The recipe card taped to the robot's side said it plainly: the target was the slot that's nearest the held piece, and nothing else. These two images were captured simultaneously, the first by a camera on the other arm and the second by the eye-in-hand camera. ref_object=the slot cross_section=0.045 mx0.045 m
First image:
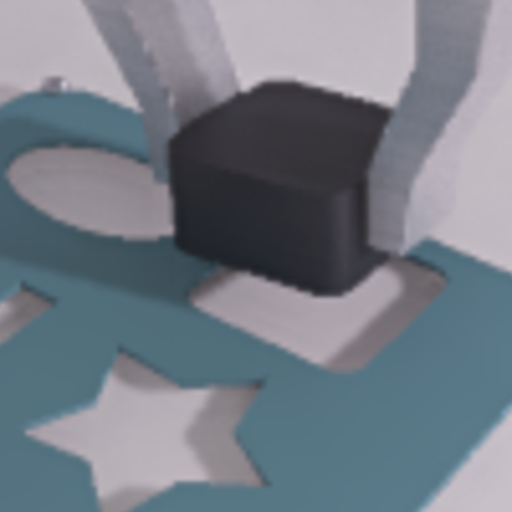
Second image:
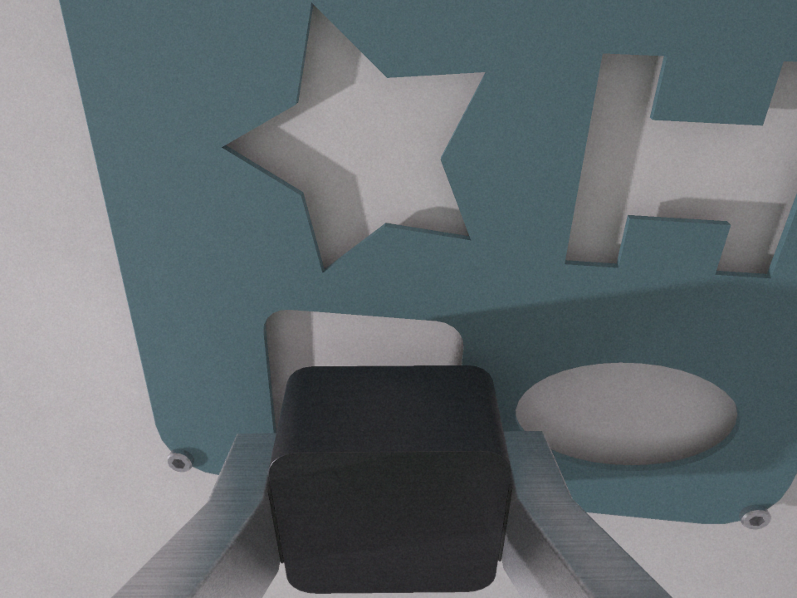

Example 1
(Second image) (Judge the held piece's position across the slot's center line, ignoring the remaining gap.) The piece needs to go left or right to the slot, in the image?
Left
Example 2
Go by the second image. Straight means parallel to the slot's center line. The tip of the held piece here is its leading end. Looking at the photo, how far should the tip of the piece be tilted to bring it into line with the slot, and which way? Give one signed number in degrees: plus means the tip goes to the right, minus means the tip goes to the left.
7°
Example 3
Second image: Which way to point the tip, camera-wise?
Away from the camera.
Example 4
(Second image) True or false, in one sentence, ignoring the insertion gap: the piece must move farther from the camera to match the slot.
False, it must not move farther from the camera.
